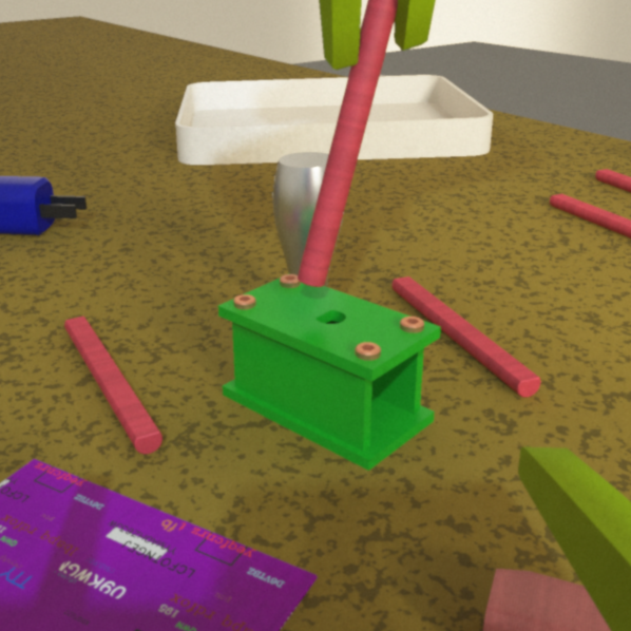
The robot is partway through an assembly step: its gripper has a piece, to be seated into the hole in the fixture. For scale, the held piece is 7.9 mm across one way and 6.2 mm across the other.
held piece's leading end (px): [310, 282]
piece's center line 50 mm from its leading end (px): [356, 104]
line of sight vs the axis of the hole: 63 deg
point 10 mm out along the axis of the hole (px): [330, 284]
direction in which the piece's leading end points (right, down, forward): [-0.22, 0.93, 0.28]
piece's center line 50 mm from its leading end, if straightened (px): [310, 103]
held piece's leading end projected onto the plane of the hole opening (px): [310, 309]
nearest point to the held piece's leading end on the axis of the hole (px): [330, 288]
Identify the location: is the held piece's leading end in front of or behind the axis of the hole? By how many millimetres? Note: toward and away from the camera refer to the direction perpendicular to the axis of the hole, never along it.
behind, 4 mm
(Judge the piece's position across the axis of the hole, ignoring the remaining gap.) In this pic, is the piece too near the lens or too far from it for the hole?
Too far
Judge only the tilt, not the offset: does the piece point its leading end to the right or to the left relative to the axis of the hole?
left
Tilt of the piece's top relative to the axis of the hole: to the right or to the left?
right
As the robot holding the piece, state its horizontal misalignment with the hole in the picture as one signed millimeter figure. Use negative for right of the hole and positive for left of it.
+6 mm
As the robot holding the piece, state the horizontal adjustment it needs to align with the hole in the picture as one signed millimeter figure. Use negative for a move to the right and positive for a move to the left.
-6 mm
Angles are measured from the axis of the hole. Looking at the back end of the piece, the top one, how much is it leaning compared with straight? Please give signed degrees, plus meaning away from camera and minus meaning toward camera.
+8°
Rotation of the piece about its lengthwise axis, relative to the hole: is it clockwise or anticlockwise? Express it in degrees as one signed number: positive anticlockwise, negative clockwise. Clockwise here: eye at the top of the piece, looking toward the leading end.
-28
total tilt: 16 deg
